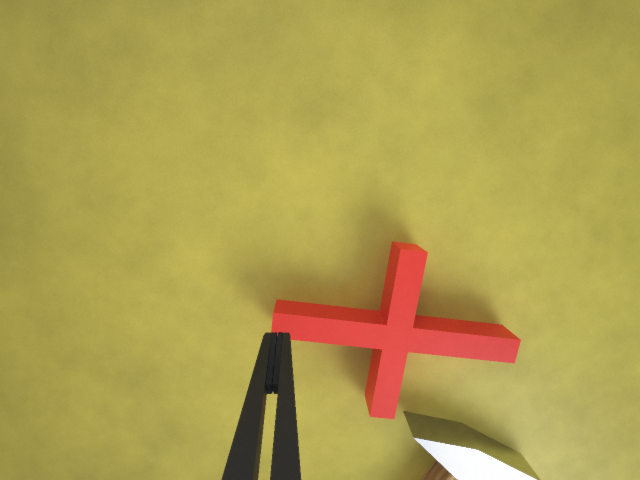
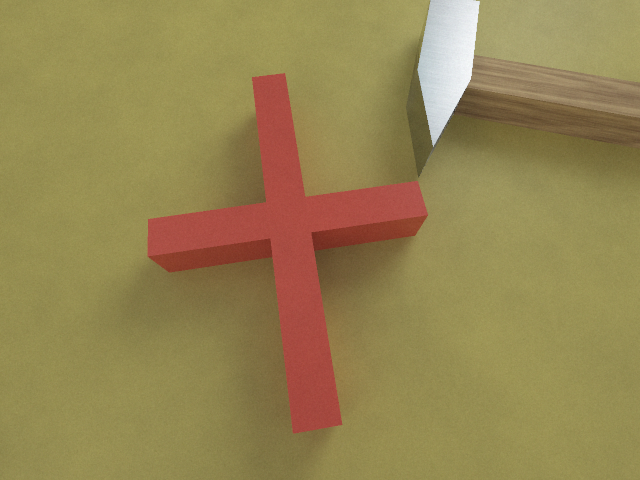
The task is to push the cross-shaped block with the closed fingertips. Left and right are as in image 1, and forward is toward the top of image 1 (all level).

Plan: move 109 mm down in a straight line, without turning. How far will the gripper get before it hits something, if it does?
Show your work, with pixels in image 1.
Path of the gripper's tip: (277, 336) to (292, 254)
Height above the table: 129 mm to 20 mm
Nothing is in the way.
Answer: All the way
